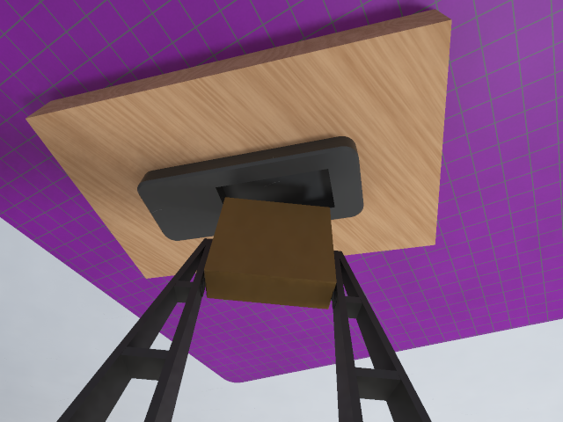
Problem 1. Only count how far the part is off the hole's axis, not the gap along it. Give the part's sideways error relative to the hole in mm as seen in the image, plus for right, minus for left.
+1.0 mm
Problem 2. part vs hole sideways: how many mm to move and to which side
1.0 mm, left
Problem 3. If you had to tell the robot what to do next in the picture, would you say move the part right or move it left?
I'd say move it left.
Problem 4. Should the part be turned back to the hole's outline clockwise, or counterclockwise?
counterclockwise
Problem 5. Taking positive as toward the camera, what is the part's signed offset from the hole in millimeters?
-4.9 mm
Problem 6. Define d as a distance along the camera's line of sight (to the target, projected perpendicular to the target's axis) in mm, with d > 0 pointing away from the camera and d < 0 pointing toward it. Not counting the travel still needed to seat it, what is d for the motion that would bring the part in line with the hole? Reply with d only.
-4.9
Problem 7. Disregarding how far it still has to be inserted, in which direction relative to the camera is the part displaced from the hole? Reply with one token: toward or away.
away
